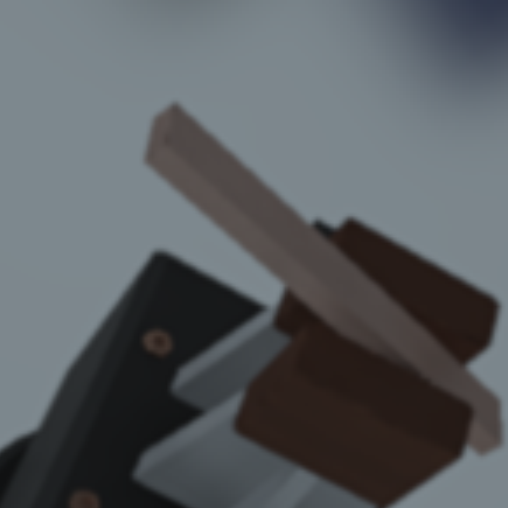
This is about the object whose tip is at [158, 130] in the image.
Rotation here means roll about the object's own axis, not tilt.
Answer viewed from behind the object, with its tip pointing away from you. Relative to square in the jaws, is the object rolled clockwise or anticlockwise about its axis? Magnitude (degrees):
Clockwise, 14°
